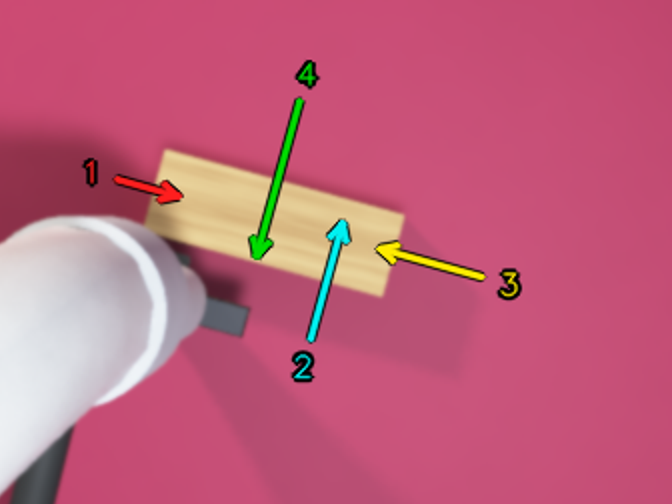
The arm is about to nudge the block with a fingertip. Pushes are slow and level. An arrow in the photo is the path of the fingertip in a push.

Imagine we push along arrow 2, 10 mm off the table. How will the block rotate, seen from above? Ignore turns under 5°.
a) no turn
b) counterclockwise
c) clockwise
b
